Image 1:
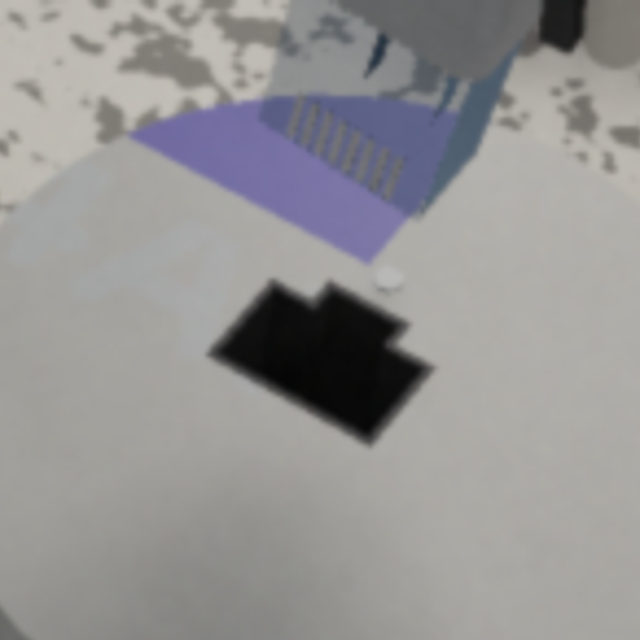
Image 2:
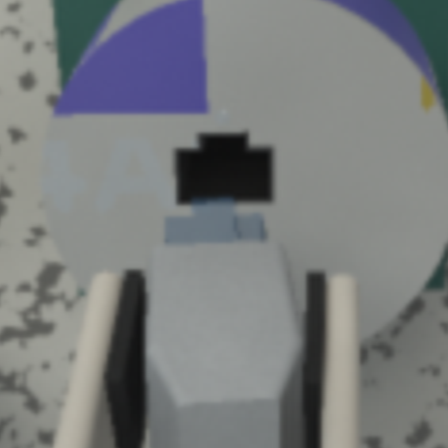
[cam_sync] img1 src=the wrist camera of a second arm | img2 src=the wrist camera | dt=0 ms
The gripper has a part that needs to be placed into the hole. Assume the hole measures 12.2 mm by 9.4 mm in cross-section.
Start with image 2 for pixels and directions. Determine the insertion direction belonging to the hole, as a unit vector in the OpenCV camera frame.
[-0.04, -0.38, 0.93]
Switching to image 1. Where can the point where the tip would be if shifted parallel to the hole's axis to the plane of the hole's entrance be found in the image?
(321,360)
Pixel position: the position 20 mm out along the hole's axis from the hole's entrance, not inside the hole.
(364,140)
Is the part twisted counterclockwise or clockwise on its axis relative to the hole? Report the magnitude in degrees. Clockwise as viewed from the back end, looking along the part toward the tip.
1 degree clockwise
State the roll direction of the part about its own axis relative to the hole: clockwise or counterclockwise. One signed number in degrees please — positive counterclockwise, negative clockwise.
-1
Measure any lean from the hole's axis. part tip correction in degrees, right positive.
5
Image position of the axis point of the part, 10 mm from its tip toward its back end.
(407,15)
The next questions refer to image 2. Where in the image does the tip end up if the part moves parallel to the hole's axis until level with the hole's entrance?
(224,175)
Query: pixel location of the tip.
(214,238)
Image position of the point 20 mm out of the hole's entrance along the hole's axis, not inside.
(214,239)
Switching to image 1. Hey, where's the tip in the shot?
(366,139)
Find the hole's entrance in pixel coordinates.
(320,361)
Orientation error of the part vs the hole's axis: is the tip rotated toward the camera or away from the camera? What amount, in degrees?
3 degrees away
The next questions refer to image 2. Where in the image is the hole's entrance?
(224,175)
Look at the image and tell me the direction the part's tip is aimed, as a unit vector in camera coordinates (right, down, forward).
[-0.14, -0.38, 0.91]
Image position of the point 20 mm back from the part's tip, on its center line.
(220,321)
